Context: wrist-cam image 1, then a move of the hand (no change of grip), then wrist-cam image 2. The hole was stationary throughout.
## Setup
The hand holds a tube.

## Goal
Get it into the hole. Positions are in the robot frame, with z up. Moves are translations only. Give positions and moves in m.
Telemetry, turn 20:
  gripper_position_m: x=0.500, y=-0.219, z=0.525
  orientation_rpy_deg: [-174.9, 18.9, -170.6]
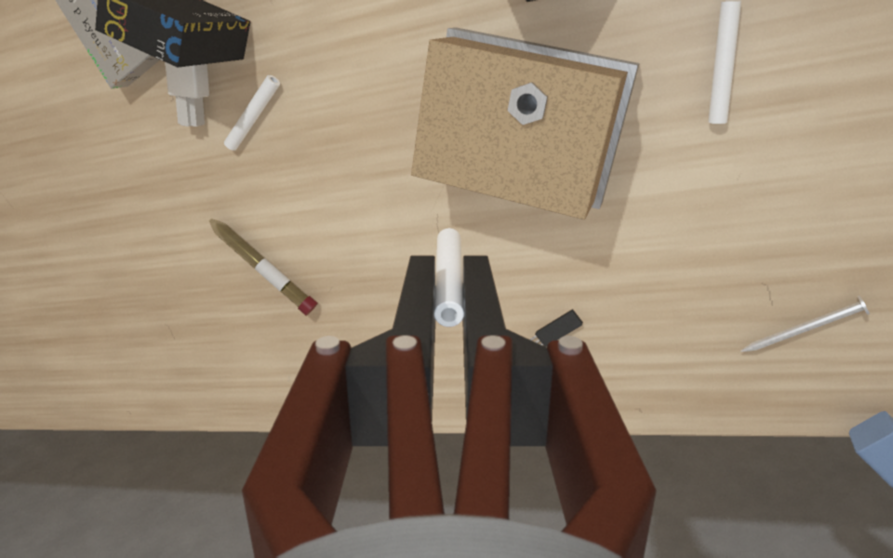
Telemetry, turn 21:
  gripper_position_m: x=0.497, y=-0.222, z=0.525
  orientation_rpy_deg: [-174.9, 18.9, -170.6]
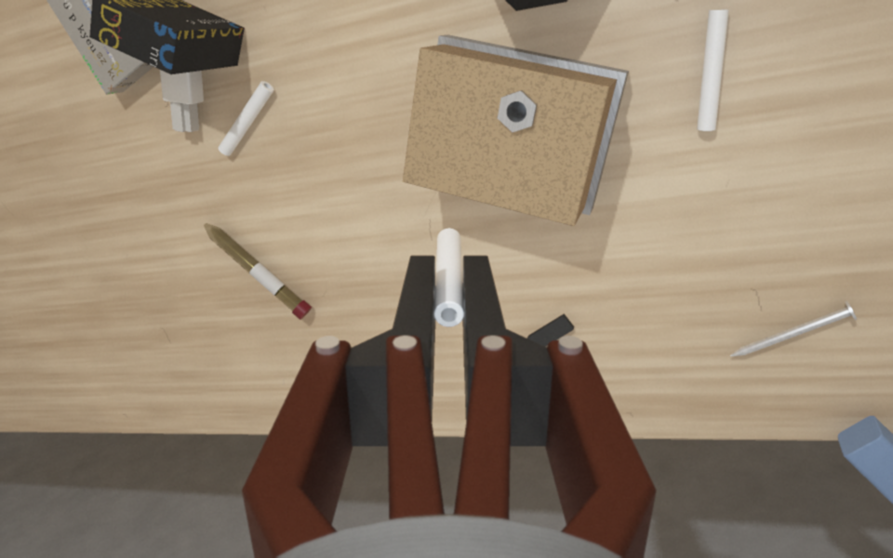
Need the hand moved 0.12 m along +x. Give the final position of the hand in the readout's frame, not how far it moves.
x=0.617, y=-0.222, z=0.525

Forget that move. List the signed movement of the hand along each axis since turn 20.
x=-0.003, y=-0.003, z=0.000

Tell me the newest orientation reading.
[-174.9, 18.9, -170.6]
